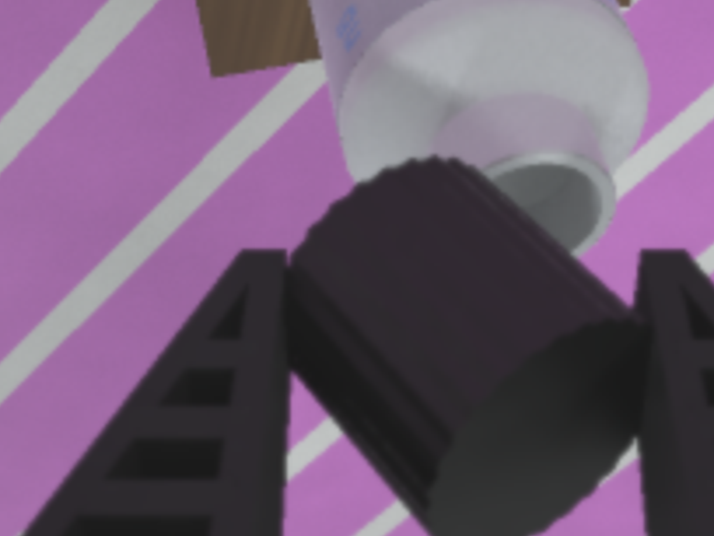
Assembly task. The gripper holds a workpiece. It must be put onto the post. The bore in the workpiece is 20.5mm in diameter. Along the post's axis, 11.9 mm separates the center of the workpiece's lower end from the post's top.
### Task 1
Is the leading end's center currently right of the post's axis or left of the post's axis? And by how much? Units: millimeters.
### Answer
left, 14.9 mm
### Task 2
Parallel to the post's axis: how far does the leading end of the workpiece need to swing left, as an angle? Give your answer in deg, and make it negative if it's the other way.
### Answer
-24
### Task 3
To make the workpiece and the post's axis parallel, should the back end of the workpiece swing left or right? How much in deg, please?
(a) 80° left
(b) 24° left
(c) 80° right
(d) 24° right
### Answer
b
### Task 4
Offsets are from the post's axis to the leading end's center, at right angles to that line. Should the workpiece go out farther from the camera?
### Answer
Yes
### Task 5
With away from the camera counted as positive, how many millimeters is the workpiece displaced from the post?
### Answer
-12.0 mm
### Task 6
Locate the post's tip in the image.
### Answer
[530, 218]
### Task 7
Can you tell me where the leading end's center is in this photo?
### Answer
[386, 269]
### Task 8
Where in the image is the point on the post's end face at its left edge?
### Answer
[442, 243]
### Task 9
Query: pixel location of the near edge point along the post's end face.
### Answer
[515, 156]
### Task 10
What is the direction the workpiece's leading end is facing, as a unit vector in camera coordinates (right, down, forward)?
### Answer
[-0.58, -0.50, 0.65]
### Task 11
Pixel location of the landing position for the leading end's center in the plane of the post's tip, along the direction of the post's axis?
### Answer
[366, 180]
